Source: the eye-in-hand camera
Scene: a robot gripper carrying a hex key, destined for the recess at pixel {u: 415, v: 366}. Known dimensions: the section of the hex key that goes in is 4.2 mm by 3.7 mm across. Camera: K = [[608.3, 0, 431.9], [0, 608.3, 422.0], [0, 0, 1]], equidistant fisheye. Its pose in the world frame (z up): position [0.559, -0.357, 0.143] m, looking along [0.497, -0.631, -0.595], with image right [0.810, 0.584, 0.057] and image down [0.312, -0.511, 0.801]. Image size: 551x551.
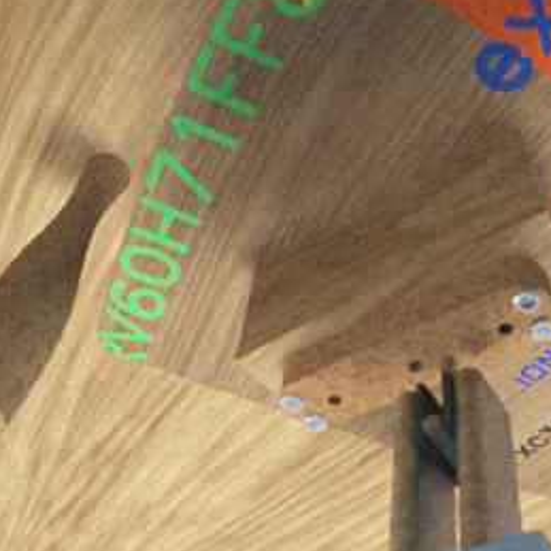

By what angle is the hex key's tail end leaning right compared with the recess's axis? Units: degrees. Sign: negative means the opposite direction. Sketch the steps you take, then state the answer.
Leading end at [448, 361]
30 mm back along its center line: [456, 446]
If it were straight, that would be at [458, 461]
The difference has a component of 1.2 px left
At about 4.59 px/mm, that's 1.2 / 4.59 = 0.3 mm
Its tail end leans asin(0.3 / 30) = 1° that way, so its leading end points right
Final answer: -1
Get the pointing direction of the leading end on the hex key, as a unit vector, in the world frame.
[0.12, -0.13, -0.98]
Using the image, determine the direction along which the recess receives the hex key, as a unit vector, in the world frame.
[0.00, 0.00, -1.00]
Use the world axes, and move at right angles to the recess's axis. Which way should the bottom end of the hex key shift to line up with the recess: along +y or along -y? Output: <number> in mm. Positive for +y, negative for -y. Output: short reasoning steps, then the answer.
Move right ≈ -8.4 mm, along [0.78, 0.62, 0.00]
Move farther from the camera ≈ 3.2 mm, along [0.62, -0.78, 0.00]
y: -8.4 × 0.62 + 3.2 × -0.78 = -7.7 mm
Final answer: -7.7
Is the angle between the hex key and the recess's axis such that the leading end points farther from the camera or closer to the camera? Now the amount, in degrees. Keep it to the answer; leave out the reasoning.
farther, 10°
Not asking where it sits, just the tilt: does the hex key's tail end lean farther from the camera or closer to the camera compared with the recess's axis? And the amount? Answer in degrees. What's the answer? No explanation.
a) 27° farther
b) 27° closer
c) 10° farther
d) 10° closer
d
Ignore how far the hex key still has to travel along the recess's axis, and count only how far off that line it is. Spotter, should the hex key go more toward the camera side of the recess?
No
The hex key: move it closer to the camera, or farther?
Farther
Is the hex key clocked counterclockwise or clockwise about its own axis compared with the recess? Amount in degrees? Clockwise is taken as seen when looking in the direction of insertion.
Hard to tell from this view: somewhere between 7° clockwise and 38° counterclockwise. I'd look again from closer, or from another side.
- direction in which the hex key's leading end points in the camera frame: [-0.04, -0.68, 0.73]
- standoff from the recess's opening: 2.0 mm
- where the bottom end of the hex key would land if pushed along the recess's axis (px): [447, 355]
